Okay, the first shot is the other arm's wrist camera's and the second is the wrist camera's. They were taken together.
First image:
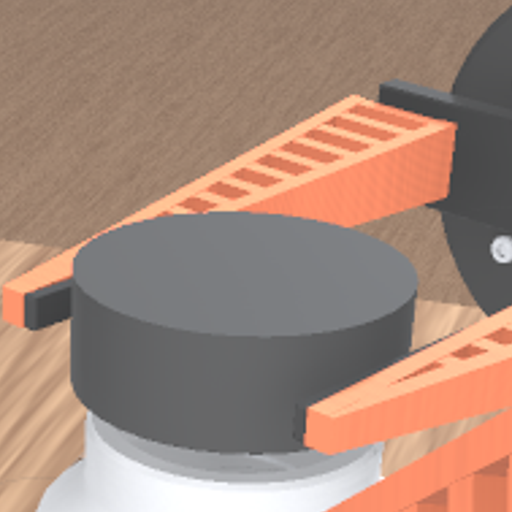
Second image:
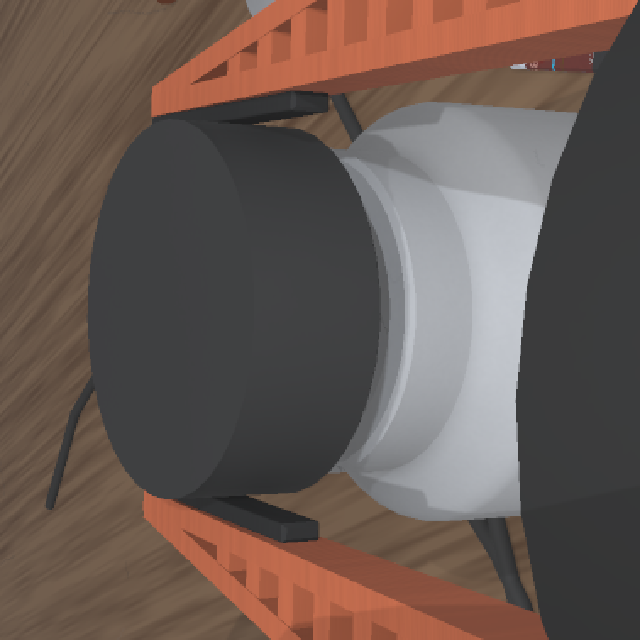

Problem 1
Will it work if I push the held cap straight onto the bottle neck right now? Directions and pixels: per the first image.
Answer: Yes. It's lined up and straight, so guide it straight on.
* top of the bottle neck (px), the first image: [234, 418]
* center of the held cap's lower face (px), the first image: [237, 382]
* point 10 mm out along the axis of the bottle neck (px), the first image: [238, 357]
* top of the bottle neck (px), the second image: [310, 310]
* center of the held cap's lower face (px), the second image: [274, 309]
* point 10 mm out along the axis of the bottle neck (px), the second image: [248, 310]
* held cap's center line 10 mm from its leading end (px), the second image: [211, 308]
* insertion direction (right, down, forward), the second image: [0.92, 0.01, 0.39]
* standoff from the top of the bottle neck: 6.0 mm
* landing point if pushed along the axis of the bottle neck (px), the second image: [311, 309]
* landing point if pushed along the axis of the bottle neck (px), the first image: [235, 418]
